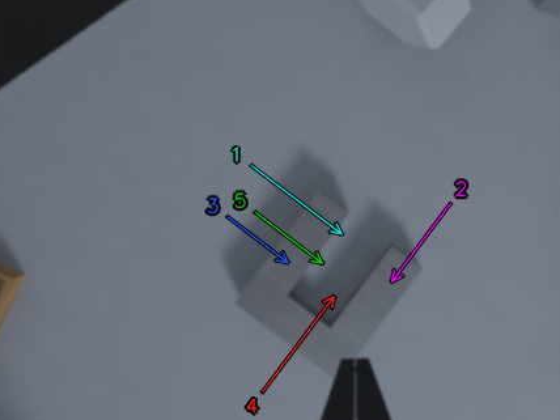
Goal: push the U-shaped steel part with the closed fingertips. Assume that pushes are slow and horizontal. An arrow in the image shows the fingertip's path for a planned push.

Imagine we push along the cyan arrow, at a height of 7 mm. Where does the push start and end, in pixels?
From (251, 165) to (341, 233)

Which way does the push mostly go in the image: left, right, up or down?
right

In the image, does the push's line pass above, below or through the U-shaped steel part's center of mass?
Above it

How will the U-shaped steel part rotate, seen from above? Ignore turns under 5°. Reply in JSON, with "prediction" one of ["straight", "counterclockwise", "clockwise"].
{"prediction": "clockwise"}
